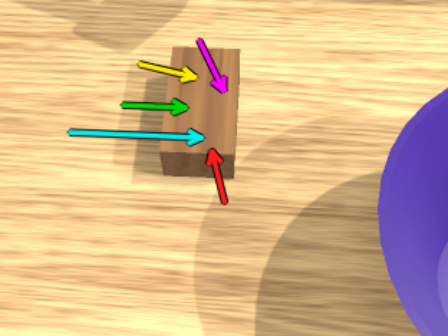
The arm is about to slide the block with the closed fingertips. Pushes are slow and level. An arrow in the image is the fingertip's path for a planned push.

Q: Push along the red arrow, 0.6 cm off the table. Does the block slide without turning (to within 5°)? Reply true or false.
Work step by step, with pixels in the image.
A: The push goes from (224, 202) to (211, 151).
In the image, it goes mostly up.
The center of mass is at (202, 111). Projected to the push's height, it's at (203, 117).
The push's line passes through the center of mass.
Pushing up, through the center of mass, slides it with almost no turn.
Answer: true
